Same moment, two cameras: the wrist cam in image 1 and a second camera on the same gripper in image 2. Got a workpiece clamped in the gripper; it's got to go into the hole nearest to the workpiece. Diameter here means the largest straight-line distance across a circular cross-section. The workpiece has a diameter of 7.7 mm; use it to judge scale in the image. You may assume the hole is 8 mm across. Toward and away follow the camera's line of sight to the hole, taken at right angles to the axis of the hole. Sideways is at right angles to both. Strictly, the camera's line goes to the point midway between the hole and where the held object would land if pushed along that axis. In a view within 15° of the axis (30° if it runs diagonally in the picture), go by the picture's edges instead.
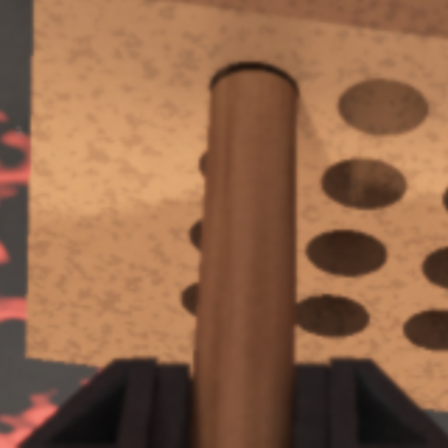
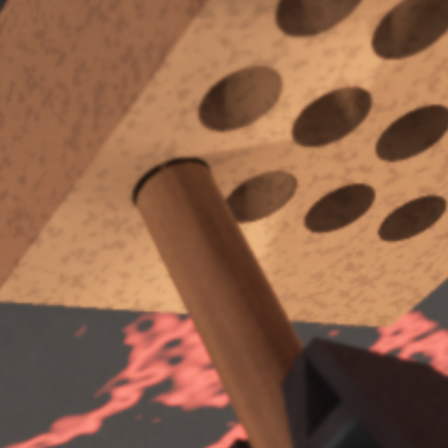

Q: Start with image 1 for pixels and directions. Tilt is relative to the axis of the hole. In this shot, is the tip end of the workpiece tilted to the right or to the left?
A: It's tilted to the left.

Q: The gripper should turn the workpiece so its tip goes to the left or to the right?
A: So the tip goes to the right.

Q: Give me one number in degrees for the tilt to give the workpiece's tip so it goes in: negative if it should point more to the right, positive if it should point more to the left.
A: -3.7°
